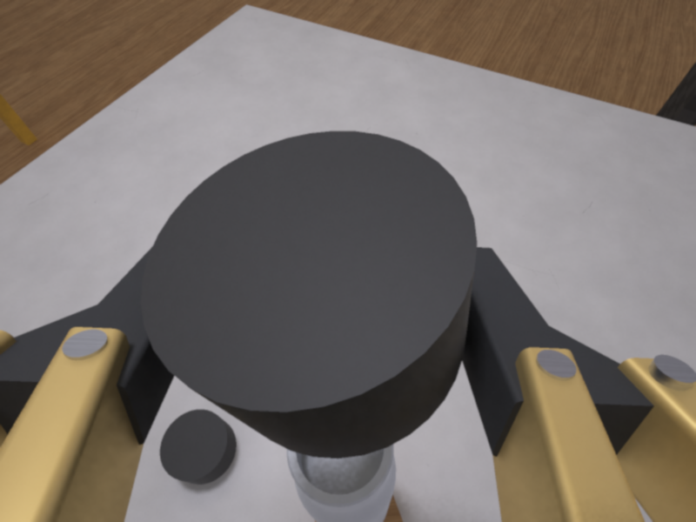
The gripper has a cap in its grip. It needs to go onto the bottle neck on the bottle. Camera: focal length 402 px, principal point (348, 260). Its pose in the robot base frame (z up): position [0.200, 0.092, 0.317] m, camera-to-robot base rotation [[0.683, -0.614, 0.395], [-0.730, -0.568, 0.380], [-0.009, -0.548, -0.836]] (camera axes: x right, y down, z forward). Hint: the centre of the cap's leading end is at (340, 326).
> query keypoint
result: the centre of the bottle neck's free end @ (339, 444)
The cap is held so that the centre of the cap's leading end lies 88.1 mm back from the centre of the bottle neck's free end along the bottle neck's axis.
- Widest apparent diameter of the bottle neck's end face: 111 px
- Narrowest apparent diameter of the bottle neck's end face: 103 px
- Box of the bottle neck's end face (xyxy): [288, 392, 391, 503]
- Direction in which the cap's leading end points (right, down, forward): [0.18, 0.57, 0.80]
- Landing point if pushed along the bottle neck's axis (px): (353, 446)
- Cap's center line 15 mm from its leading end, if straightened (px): (335, 279)

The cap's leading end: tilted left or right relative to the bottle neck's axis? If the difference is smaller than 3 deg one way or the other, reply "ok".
Right

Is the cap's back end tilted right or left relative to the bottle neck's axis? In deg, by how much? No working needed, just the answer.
8 deg left

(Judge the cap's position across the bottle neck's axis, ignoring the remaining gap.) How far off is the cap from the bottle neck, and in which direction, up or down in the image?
0.8 mm down

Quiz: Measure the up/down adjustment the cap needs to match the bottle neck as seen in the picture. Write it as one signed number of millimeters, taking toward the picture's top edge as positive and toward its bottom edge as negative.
+0.8 mm

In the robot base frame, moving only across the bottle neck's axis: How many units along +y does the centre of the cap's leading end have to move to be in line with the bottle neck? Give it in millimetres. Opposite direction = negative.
4.1

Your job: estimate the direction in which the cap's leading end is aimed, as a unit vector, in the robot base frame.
[0.09, -0.15, -0.98]

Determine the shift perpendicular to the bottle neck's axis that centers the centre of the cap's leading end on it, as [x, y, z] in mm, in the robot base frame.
[-2.7, 4.1, -0.2]

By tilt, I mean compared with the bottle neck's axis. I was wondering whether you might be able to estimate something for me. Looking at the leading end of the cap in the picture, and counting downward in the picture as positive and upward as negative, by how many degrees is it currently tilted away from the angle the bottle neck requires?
-2°

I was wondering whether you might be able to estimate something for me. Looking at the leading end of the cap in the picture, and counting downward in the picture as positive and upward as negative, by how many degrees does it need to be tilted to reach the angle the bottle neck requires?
+2°

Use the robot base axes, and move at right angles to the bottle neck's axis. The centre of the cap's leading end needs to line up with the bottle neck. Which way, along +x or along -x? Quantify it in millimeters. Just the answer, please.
2.7 mm -x

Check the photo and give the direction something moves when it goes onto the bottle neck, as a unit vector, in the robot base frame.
[-0.04, -0.08, -1.00]
